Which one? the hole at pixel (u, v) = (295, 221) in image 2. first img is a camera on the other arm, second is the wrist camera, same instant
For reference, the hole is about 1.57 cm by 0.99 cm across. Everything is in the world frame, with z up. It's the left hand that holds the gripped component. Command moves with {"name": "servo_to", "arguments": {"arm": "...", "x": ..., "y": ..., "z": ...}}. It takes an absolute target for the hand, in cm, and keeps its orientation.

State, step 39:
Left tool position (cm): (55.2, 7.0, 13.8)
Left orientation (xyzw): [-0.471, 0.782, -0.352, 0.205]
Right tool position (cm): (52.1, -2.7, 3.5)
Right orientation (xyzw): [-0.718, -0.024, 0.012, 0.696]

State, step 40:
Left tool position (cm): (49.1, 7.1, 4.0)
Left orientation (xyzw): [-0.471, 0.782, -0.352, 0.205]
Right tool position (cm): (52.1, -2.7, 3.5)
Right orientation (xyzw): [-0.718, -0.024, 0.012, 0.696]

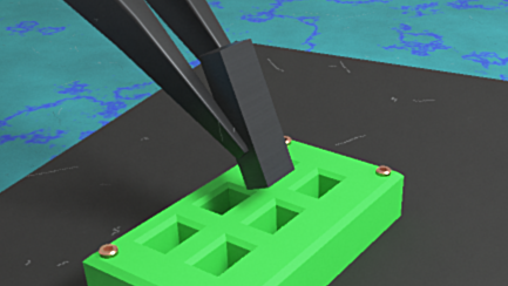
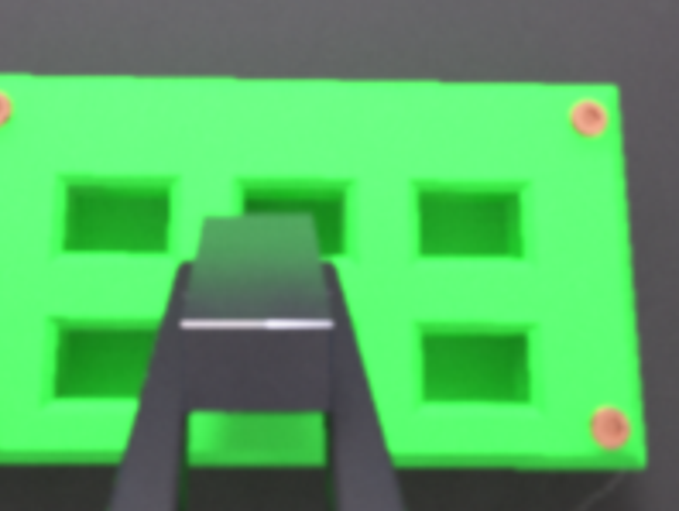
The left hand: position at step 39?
(55.2, 7.0, 13.8)
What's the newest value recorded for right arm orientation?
[-0.718, -0.024, 0.012, 0.696]
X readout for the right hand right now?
52.1 cm
